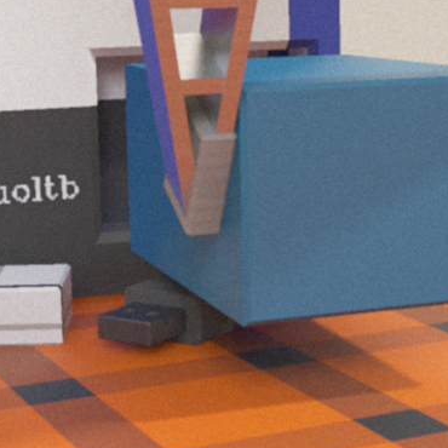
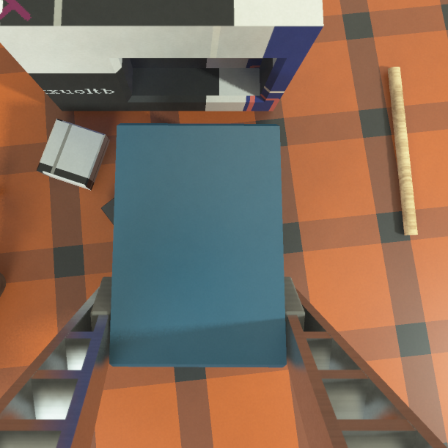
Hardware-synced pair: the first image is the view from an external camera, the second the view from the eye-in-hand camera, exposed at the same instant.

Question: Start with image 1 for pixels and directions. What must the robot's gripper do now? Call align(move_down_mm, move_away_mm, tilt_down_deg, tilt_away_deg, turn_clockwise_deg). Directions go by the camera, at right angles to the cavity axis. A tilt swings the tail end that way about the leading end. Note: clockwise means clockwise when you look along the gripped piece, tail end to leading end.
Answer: align(0.0, -0.1, 0, 0, 0)
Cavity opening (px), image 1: [208, 139]
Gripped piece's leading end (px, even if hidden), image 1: [239, 150]
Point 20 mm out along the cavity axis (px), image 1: [240, 150]
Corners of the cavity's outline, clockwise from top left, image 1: [97, 57], [310, 48], [312, 216], [103, 234]
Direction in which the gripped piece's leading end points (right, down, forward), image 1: [-0.31, -0.15, 0.94]
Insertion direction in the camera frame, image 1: [-0.32, -0.15, 0.94]
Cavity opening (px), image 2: [196, 83]
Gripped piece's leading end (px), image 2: [197, 137]
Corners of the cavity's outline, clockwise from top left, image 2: [116, 60], [278, 60], [260, 100], [131, 100]
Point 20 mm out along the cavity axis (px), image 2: [197, 140]
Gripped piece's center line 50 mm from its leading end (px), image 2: [196, 293]
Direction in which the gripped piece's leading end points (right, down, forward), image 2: [0.00, -0.99, 0.17]
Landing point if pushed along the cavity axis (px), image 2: [197, 83]
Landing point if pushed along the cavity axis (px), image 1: [209, 140]
